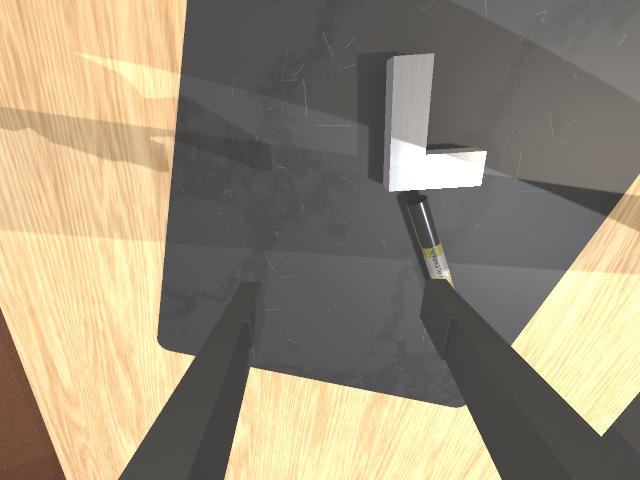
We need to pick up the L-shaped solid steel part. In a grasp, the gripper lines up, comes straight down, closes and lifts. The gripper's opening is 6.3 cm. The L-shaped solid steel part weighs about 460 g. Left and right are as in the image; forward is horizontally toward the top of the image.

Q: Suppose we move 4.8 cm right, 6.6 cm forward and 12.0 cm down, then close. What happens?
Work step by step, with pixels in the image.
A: Open fingertips: (355, 113) and (447, 112)
Their height above the table: 0.8 cm
Way in: clear.
The fingers overlap it by 1.2 cm from their tips.
Width at the pads: 2.5 cm
Once gripped, the pads press on it head-on.
Weight: about 460 g
Center of mass: (420, 141), 2.2 cm horizontally from the middle of where it's gripped
The pads can hold that.
Answer: It's held firmly, and lifts cleanly.
